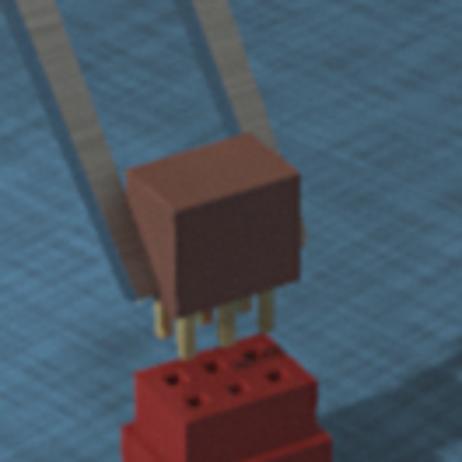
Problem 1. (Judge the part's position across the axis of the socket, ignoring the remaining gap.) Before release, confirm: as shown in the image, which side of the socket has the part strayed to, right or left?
Left

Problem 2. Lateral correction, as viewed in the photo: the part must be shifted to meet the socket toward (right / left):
Right

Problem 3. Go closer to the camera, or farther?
Closer.

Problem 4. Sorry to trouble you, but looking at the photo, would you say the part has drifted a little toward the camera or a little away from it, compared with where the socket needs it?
away

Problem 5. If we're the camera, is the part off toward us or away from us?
away from us
